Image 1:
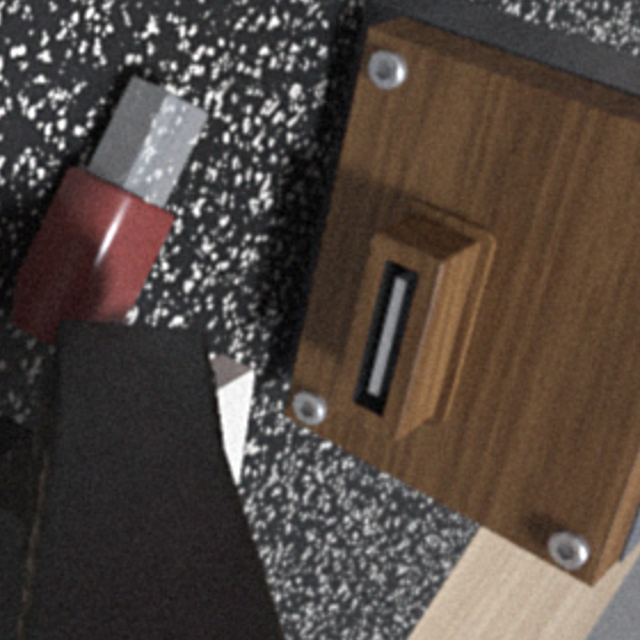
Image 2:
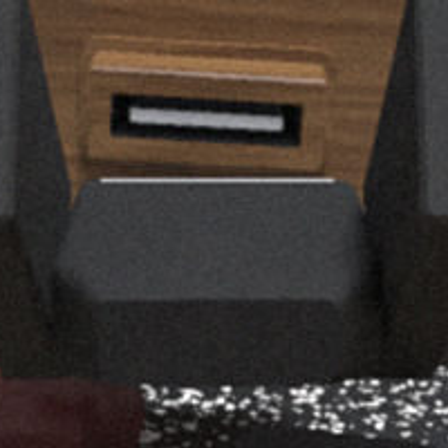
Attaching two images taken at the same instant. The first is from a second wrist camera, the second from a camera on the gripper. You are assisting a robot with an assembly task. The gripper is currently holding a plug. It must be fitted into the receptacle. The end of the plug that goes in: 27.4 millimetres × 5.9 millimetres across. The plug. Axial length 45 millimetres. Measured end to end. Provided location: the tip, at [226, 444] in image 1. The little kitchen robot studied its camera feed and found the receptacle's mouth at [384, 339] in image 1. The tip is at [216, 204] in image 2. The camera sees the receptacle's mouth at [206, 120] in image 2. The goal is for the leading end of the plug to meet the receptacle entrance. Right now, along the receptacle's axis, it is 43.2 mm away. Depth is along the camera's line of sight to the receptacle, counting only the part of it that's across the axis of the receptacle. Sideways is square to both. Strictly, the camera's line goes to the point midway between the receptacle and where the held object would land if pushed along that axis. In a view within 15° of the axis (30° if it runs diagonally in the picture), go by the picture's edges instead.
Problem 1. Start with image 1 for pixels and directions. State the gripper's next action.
Roll the plug 3° clockwise, as seen from its back end. Shift the plug 0.8 mm toward the top of the picture and 1.3 mm nearer to the camera. Then push it straight in.
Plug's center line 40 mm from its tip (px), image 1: [33, 566]
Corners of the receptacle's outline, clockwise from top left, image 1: [386, 257], [420, 273], [383, 418], [351, 401]
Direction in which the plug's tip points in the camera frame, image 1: [0.65, -0.25, 0.72]
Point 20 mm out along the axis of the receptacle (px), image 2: [205, 154]
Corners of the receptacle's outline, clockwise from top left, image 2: [110, 92], [304, 104], [300, 148], [109, 136]
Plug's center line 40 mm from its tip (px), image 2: [217, 323]
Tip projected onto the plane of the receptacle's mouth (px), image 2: [216, 122]
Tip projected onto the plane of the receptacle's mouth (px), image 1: [381, 347]
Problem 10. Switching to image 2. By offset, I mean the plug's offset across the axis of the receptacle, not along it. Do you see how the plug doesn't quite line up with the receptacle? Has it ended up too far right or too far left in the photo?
It's ended up too far right.
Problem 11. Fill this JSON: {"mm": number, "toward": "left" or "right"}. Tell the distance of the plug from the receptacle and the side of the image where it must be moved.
{"mm": 1.5, "toward": "left"}
